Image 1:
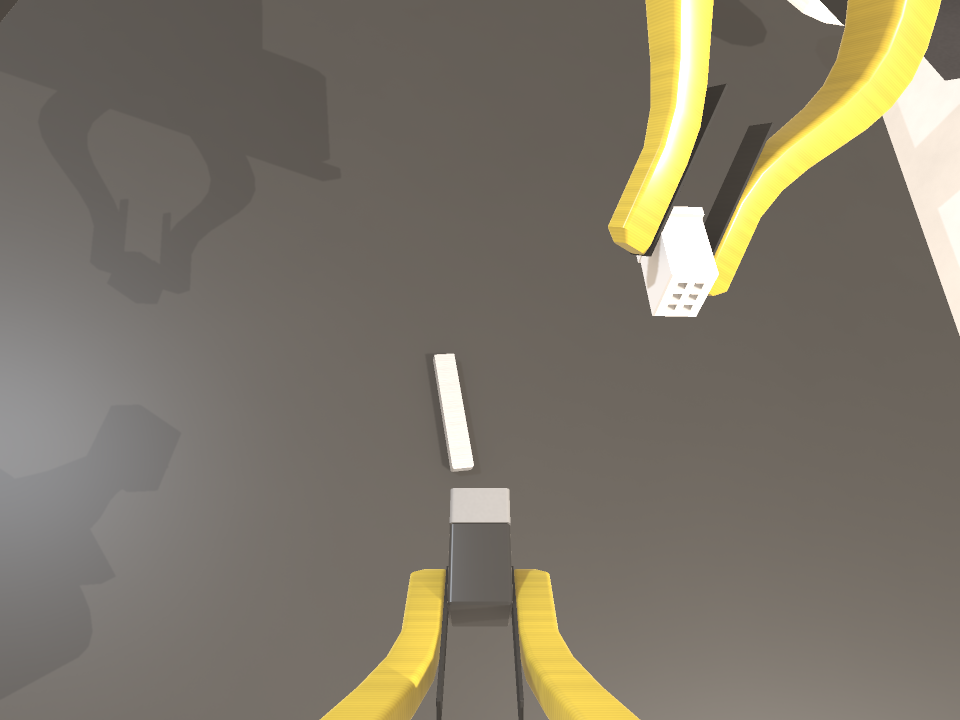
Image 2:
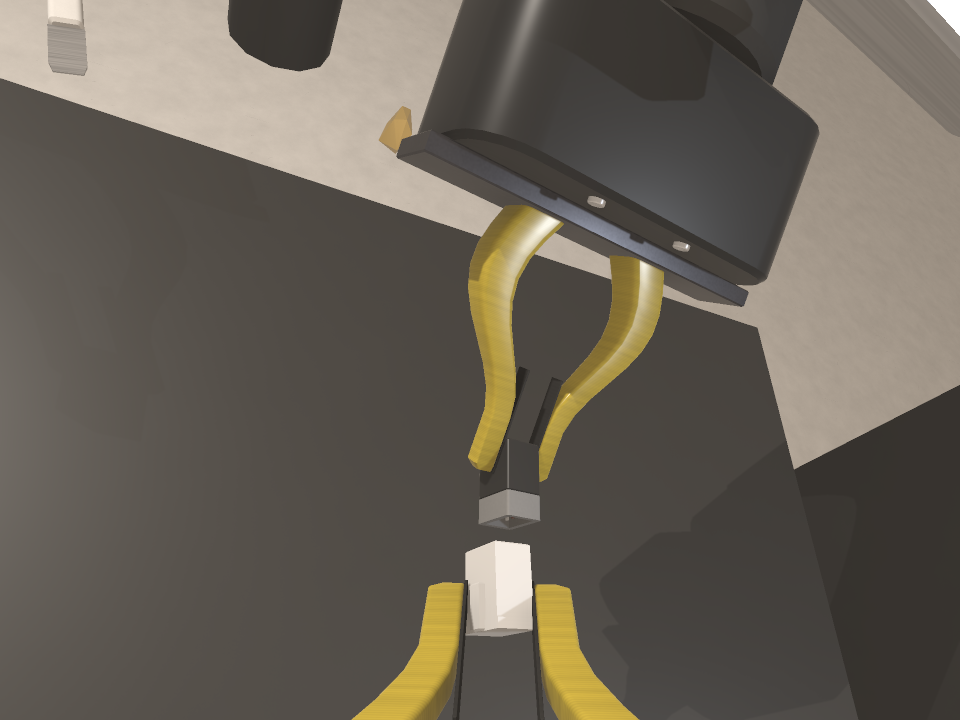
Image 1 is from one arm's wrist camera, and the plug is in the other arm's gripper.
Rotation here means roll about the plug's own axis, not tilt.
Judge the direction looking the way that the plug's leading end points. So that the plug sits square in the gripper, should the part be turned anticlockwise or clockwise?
Anticlockwise

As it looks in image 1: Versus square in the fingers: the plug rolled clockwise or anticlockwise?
Anticlockwise

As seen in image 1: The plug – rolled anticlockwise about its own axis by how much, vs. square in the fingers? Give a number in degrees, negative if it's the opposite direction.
31.9

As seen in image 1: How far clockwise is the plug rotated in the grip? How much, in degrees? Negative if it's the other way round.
-31.9

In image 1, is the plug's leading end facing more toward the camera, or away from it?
Toward
